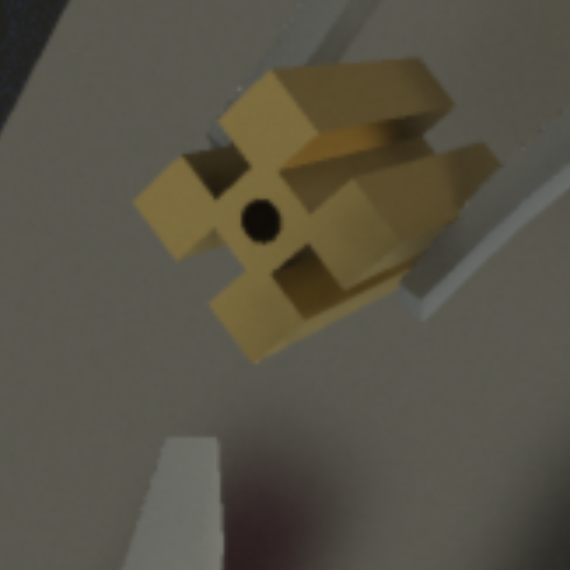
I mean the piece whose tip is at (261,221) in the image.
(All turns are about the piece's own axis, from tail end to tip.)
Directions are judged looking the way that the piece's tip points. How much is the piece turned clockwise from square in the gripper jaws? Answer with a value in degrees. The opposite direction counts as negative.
-16.8
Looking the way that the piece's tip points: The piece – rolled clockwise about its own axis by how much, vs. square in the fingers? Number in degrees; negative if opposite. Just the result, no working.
-16.8
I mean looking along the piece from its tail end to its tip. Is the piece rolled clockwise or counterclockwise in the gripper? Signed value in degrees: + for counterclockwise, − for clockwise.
16.8
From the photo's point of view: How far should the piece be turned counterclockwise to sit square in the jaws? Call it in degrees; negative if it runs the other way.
16.8
